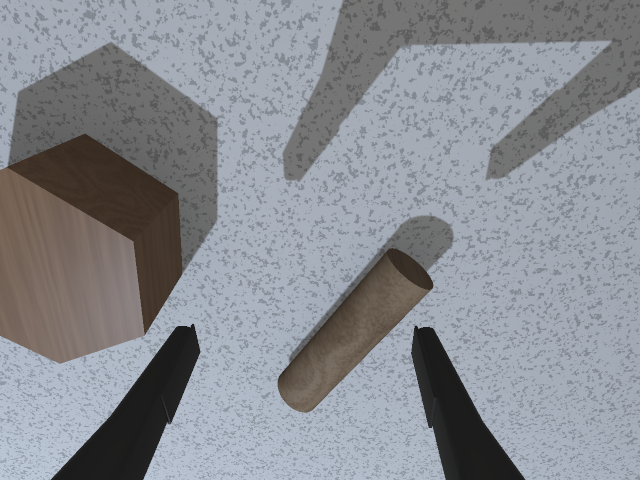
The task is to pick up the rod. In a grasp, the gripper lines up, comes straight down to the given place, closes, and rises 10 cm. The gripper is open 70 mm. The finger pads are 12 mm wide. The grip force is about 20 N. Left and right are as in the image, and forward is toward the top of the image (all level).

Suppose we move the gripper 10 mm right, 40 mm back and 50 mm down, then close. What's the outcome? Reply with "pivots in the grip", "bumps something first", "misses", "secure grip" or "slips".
secure grip
